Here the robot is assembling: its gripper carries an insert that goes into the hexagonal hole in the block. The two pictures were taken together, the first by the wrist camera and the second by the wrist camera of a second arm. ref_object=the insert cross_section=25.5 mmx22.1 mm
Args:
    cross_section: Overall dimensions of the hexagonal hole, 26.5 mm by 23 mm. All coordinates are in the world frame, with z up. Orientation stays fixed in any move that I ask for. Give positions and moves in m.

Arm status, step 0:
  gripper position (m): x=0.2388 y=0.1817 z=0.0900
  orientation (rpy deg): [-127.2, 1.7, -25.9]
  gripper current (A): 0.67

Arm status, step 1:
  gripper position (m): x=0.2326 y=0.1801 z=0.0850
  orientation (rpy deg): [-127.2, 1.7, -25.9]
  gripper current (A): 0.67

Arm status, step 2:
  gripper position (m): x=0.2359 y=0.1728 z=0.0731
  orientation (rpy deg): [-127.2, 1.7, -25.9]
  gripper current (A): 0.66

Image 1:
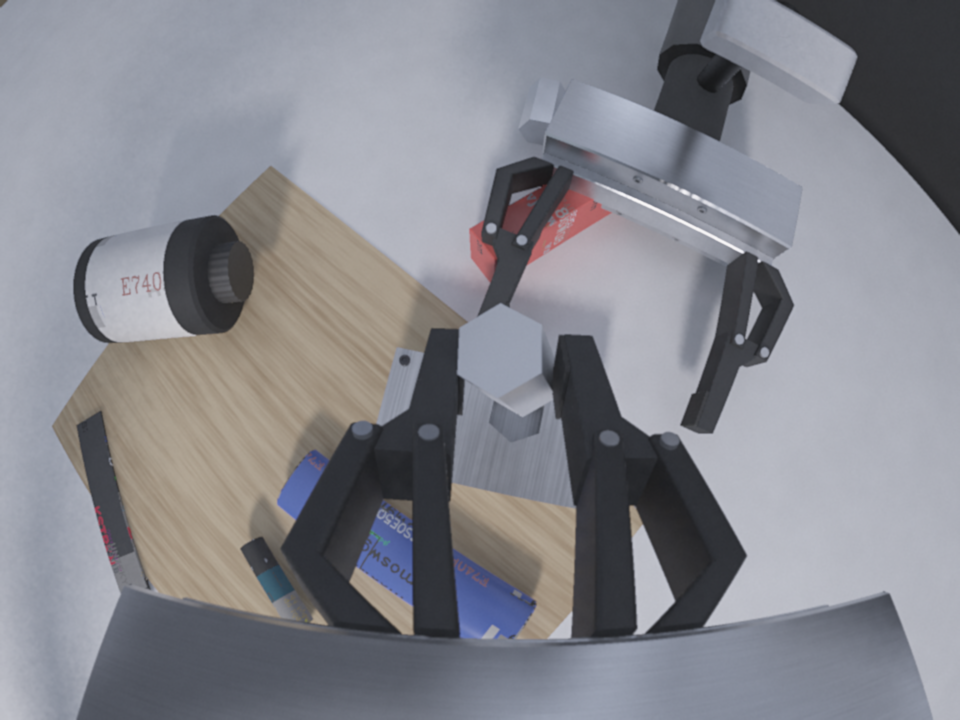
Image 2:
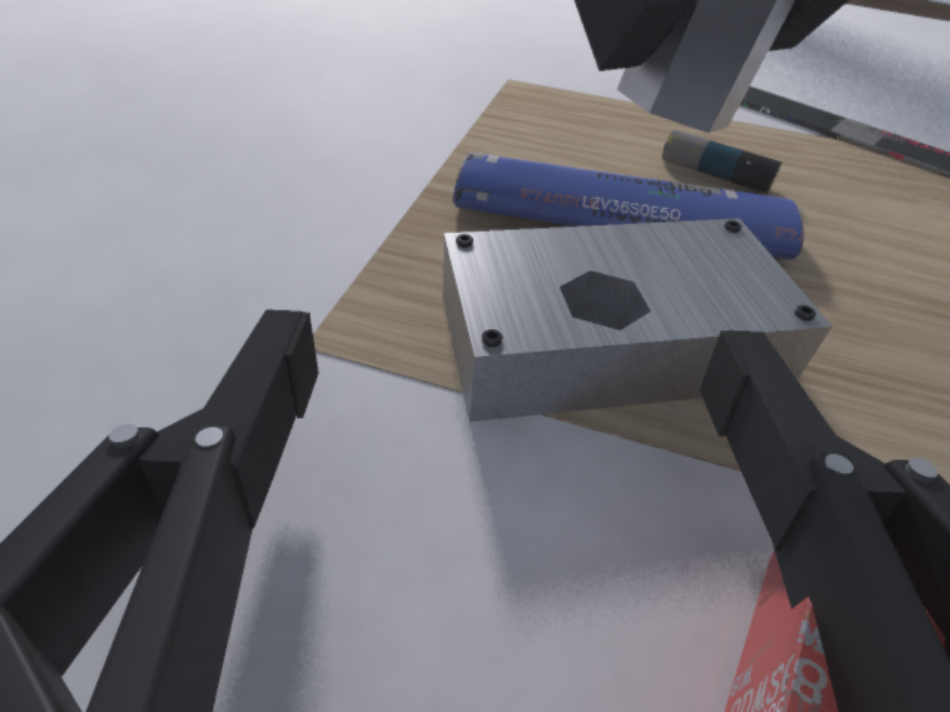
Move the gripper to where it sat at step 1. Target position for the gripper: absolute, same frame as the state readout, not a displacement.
x=0.2326 y=0.1801 z=0.0850
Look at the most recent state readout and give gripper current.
0.66 A
